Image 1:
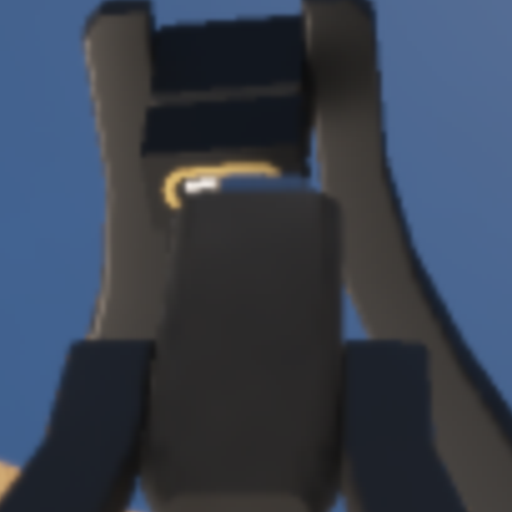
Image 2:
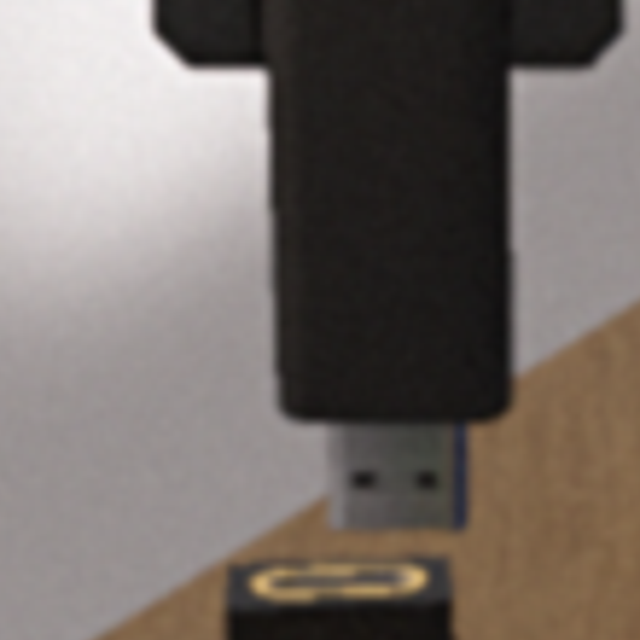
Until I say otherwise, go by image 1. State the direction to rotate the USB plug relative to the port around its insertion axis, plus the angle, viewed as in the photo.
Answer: counterclockwise, 6°

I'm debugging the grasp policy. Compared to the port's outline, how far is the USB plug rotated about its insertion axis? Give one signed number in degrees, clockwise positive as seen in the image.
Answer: 6°

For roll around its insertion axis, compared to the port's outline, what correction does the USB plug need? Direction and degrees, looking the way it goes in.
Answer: Counterclockwise 6°

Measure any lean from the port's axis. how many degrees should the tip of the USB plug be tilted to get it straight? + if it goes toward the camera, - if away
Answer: +5°

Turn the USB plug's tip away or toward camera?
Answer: toward

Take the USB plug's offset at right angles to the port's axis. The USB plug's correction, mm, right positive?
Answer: -3.3 mm

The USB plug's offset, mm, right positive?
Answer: 3.3 mm

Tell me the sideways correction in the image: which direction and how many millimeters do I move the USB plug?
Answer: Left, 3.3 mm

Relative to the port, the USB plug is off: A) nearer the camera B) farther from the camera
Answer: A

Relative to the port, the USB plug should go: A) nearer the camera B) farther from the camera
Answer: B

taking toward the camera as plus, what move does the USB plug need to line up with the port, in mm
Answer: -2.2 mm
